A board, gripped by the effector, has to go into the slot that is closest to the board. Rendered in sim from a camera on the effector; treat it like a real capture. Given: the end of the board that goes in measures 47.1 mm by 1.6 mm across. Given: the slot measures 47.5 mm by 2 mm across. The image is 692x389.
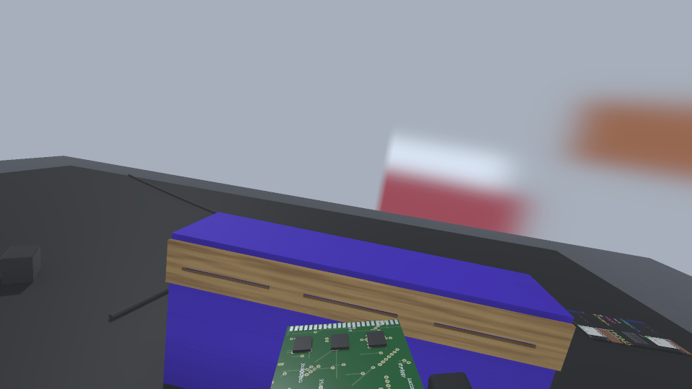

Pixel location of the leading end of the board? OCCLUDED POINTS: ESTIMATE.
(343, 324)
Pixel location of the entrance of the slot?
(349, 305)
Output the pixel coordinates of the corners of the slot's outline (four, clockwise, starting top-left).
(303, 293), (397, 314), (397, 318), (303, 297)
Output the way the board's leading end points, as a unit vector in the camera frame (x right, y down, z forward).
[-0.03, -0.13, 0.99]
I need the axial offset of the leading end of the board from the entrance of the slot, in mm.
21.0
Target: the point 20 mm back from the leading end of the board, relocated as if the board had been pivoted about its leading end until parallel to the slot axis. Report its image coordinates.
(335, 356)
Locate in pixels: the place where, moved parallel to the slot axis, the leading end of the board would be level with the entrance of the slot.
(348, 299)
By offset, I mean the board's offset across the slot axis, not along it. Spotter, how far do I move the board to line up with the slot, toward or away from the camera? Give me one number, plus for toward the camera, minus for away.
-3.2 mm
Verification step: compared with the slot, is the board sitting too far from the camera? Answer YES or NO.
NO
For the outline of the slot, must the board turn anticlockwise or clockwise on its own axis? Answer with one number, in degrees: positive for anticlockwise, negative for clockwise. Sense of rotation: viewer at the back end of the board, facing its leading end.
-13
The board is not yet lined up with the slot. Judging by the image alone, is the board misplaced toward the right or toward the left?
Toward the left
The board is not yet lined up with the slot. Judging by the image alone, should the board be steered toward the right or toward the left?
Toward the right
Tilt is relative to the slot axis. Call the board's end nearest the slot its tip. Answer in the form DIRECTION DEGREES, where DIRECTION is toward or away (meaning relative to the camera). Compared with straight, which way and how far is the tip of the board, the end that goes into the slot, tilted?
away 4
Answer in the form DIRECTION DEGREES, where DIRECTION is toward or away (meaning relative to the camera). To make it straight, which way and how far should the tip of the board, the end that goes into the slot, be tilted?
toward 4
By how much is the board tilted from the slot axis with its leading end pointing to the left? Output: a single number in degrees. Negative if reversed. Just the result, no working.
8
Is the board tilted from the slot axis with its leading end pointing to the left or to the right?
left
